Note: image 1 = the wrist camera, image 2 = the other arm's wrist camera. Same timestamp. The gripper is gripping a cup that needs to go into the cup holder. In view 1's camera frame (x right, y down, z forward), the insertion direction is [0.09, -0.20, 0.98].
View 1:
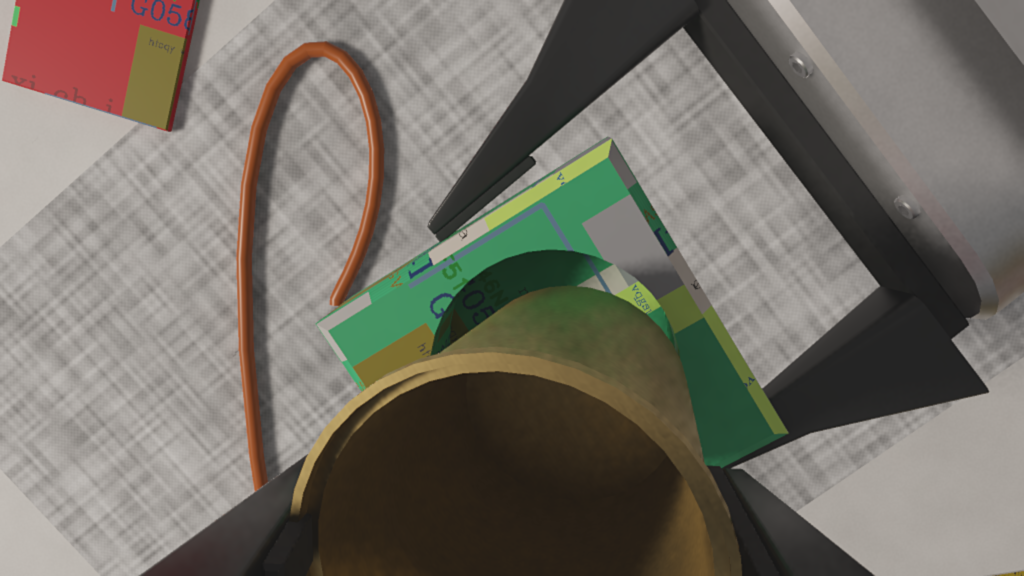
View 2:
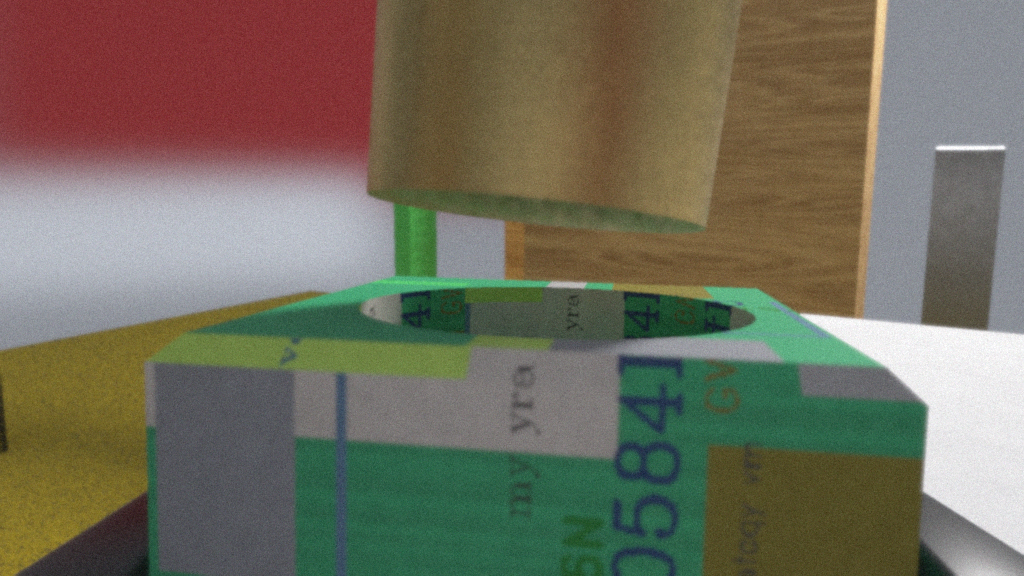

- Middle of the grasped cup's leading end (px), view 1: (571, 397)
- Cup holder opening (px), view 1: (553, 373)
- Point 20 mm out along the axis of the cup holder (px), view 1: (548, 413)
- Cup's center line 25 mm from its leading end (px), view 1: (548, 456)
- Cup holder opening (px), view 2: (554, 306)
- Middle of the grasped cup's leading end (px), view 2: (535, 213)
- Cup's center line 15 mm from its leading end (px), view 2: (548, 86)
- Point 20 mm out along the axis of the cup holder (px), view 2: (558, 140)
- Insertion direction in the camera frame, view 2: [-0.02, 1.00, 0.09]
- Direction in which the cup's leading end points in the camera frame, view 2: [-0.11, 0.99, 0.01]
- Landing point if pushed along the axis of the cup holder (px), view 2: (532, 308)
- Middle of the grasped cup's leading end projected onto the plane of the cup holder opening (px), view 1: (572, 376)

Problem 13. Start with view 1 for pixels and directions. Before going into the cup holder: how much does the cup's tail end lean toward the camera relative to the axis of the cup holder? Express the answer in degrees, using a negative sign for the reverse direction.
0

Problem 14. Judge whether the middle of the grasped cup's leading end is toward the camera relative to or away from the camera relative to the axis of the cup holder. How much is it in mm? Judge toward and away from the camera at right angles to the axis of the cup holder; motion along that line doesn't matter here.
Away, 0.2 mm

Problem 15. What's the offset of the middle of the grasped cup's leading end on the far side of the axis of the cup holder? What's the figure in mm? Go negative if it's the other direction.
0.2

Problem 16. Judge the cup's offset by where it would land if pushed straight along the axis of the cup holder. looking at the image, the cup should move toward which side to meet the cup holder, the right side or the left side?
the left side

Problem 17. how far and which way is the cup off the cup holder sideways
3.6 mm right

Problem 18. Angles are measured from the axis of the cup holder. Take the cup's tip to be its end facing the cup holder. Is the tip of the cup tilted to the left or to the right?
The tip is tilted to the right.

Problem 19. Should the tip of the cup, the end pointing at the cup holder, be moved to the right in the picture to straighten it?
No

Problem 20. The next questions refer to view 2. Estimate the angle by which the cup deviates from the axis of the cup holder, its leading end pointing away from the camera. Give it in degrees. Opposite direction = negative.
-5

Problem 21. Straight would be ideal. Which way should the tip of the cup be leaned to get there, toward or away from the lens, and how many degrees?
Away from the lens, 5°

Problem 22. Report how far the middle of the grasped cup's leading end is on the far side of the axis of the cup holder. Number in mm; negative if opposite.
-2.5

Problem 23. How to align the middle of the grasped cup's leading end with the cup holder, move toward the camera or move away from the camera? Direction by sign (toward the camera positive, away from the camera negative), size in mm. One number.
-2.5
